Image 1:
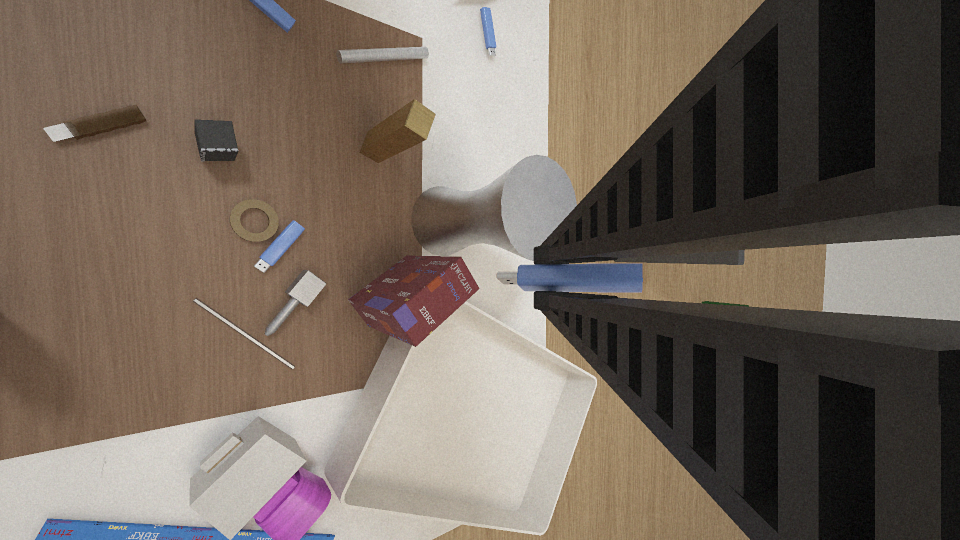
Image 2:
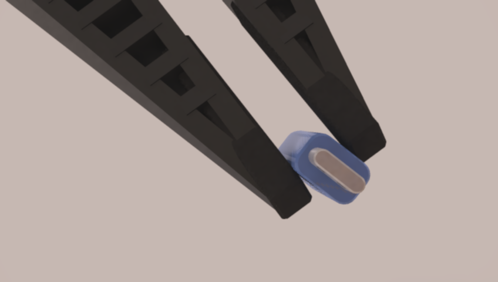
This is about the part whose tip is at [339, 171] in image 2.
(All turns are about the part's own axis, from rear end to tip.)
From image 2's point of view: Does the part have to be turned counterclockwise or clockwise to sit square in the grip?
Clockwise
